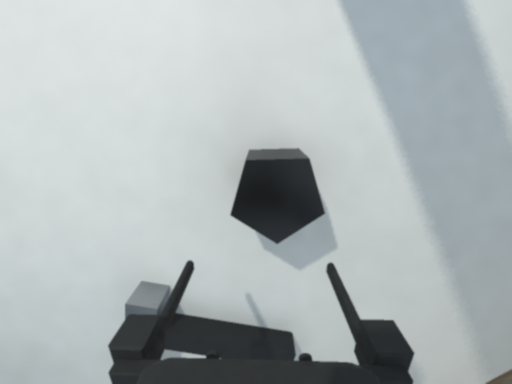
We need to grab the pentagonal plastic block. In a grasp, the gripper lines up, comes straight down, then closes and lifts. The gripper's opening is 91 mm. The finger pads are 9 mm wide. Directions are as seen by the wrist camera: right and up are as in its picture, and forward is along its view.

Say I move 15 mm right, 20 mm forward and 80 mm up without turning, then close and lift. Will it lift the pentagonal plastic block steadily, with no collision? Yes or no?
Yes

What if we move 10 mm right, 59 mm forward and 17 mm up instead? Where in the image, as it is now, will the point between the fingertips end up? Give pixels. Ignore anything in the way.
[269, 227]

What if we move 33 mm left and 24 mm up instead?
[211, 230]
